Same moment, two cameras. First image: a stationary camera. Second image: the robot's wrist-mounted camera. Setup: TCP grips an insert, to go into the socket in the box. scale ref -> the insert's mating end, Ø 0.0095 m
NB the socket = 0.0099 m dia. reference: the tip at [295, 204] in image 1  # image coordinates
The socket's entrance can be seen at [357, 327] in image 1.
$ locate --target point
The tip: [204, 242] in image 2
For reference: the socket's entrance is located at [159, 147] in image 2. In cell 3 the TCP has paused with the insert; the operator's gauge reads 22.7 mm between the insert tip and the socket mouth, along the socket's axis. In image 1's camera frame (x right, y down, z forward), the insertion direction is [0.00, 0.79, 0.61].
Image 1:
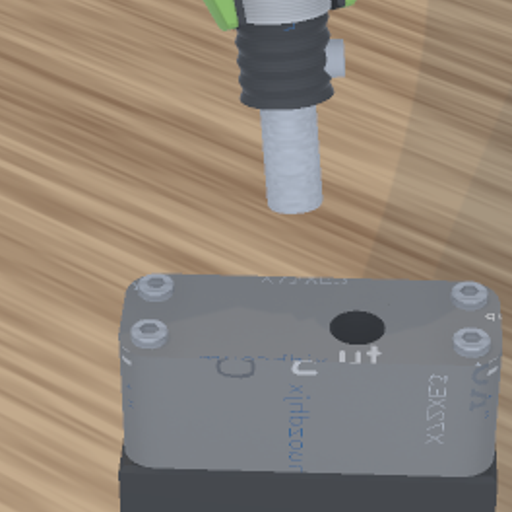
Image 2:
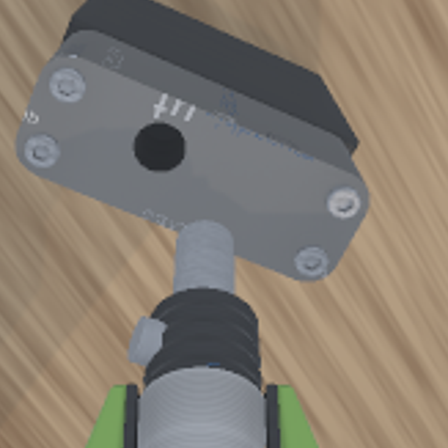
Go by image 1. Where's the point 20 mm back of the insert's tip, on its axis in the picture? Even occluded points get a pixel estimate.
[286, 92]
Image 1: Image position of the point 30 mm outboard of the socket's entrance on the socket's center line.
[361, 184]
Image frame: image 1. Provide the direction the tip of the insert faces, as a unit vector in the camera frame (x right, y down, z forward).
[0.08, 0.91, 0.41]
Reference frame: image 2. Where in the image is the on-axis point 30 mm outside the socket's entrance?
[149, 211]
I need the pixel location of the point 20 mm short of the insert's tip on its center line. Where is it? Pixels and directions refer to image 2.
[203, 330]
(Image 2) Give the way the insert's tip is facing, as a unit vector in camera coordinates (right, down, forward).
[0.01, -0.58, 0.82]
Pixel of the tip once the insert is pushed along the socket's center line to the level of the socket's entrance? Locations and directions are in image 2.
[204, 190]
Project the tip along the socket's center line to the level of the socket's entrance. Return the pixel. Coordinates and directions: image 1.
[294, 310]
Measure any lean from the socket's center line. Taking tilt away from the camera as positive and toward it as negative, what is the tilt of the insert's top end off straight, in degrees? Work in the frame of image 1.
+13°
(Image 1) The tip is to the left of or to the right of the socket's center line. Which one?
left
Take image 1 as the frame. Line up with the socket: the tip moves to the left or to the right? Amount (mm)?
11.1 mm right
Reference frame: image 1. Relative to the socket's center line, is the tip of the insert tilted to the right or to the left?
right
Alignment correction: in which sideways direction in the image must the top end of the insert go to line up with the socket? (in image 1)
Right
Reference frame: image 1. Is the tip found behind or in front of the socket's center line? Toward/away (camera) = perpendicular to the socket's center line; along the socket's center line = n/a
behind
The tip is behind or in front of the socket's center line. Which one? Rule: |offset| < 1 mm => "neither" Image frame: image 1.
behind
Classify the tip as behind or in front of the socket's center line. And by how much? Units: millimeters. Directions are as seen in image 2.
8.1 mm behind
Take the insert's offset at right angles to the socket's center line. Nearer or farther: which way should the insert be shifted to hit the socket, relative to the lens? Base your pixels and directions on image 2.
Nearer
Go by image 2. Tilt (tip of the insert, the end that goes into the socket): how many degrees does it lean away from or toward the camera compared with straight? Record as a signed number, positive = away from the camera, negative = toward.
-14°
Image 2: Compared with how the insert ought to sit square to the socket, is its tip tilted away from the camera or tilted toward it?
Toward it
